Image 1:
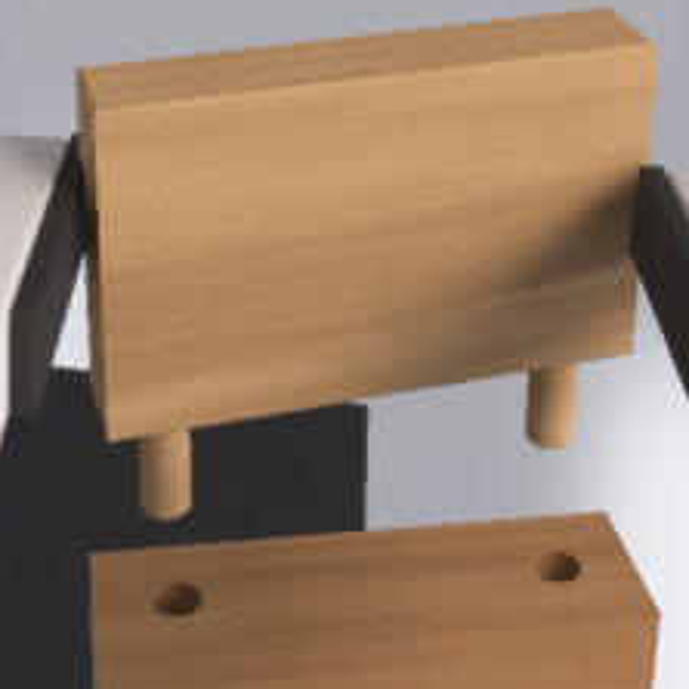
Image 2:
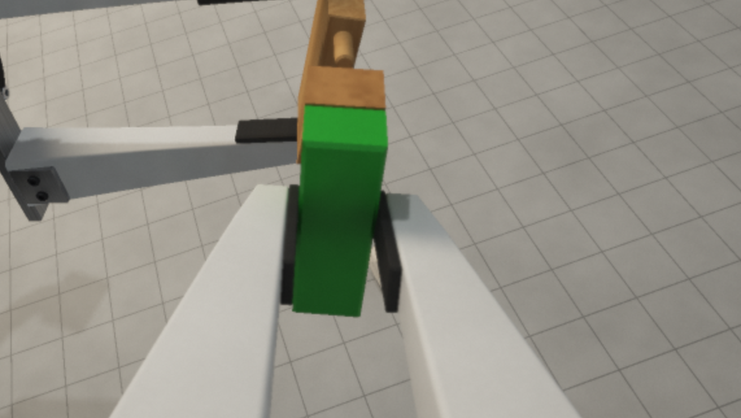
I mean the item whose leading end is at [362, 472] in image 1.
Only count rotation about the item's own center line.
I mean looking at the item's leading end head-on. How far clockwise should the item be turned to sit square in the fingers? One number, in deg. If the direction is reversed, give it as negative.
-17
